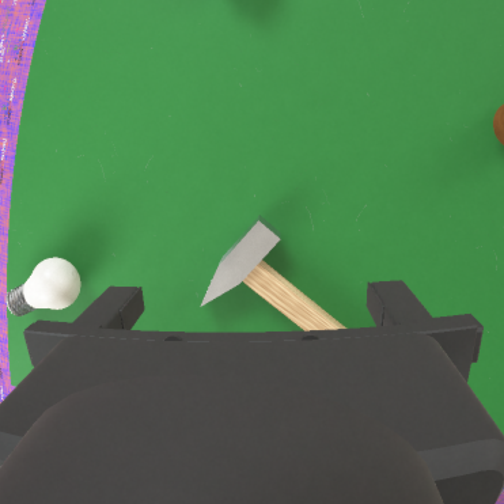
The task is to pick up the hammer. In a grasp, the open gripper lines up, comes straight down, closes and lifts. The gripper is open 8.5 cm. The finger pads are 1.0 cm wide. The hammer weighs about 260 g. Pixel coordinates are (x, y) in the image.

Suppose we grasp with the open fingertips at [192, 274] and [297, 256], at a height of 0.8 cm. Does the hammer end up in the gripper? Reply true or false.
true
